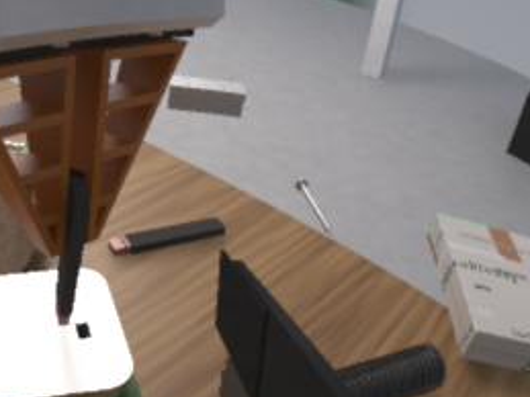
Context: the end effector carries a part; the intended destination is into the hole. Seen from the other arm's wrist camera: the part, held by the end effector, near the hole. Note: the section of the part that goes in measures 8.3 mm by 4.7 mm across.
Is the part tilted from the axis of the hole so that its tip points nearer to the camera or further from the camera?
Further
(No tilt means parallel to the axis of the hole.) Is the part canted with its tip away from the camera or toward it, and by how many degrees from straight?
Tip away from the camera, 9°
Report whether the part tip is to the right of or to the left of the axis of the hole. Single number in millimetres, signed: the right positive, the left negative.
-8.3
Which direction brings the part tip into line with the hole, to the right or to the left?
Right
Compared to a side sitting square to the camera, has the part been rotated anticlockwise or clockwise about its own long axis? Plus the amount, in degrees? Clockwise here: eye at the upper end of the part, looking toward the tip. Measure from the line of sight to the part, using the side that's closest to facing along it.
Can't tell exactly from this view: probably between 9 deg anticlockwise and 40 deg anticlockwise. A closer look or another angle would help.
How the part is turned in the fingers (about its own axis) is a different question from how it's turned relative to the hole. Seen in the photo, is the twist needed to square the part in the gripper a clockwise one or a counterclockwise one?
It's a counterclockwise twist.
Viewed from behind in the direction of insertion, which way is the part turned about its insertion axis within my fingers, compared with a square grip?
Clockwise
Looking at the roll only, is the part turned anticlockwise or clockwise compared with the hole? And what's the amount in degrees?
Hard to tell from this view: probably between 18 deg clockwise and 14 deg anticlockwise. A closer look or another angle would help.
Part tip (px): [61, 318]
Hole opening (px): [83, 330]
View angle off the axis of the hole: 45 deg
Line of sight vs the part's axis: 38 deg
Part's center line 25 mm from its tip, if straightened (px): [61, 266]
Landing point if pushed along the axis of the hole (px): [61, 324]
